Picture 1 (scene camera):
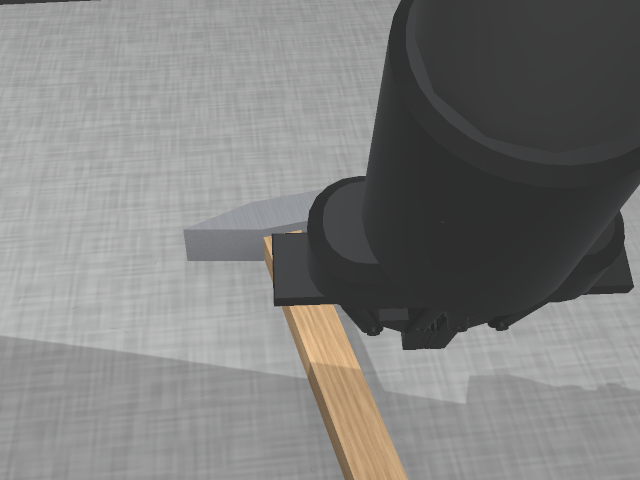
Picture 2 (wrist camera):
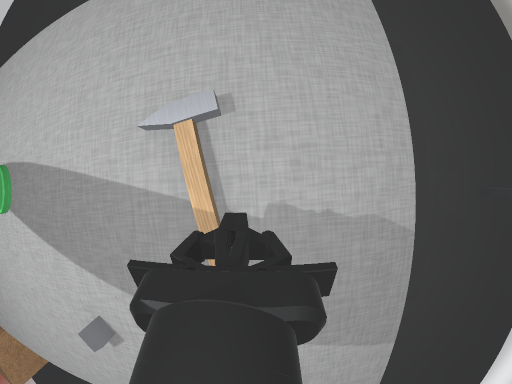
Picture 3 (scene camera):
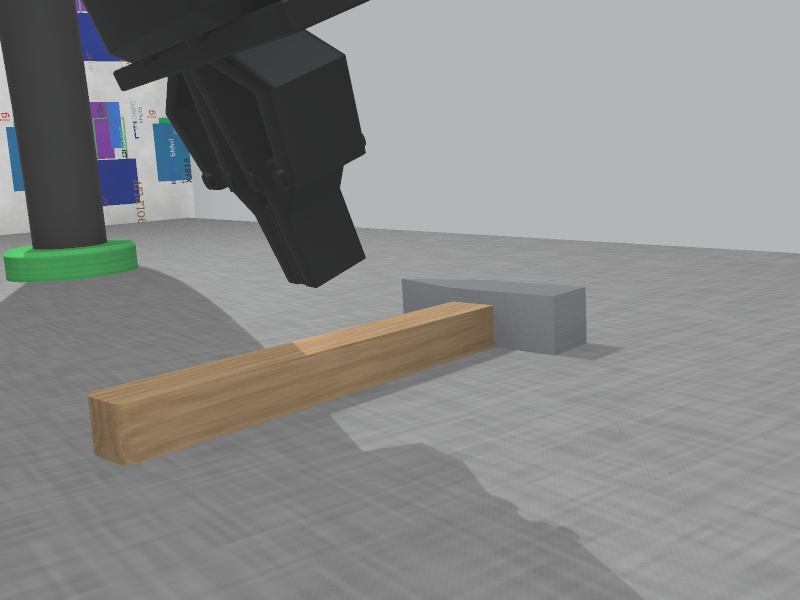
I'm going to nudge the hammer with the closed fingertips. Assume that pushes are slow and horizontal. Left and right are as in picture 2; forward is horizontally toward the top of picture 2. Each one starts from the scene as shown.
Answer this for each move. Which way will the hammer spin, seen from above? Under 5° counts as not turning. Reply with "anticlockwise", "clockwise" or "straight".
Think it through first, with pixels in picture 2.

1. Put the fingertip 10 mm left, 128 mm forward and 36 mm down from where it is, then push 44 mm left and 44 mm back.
Center of mass: (186, 121)
Path: (230, 81) to (184, 125)
Looking along the push, its line passes 1 mm right of the center of mass.
That leaves almost no lever to turn it.
Answer: straight

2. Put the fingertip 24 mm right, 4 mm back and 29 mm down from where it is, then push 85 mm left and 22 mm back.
Center of mass: (186, 121)
Path: (265, 220) to (175, 241)
Looking along the push, its line passes 107 mm left of the center of mass.
Pushing on the left turns it clockwise.
Answer: clockwise

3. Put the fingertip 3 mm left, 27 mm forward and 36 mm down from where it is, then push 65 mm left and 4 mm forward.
Center of mass: (186, 121)
Path: (235, 185) to (168, 181)
Looking along the push, its line passes 57 mm left of the center of mass.
Pushing on the left turns it clockwise.
Answer: clockwise

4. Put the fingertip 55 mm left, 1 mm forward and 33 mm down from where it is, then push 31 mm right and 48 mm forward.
Center of mass: (186, 121)
Path: (181, 212) to (213, 160)
Looking along the push, its line passes 43 mm right of the center of mass.
Pushing on the right turns it counterclockwise.
Answer: anticlockwise

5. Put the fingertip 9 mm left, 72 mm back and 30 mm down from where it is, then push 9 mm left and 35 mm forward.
Center of mass: (186, 121)
Path: (231, 287) to (220, 254)
Looking along the push, its line passes 1 mm right of the center of mass.
That leaves almost no lever to turn it.
Answer: straight
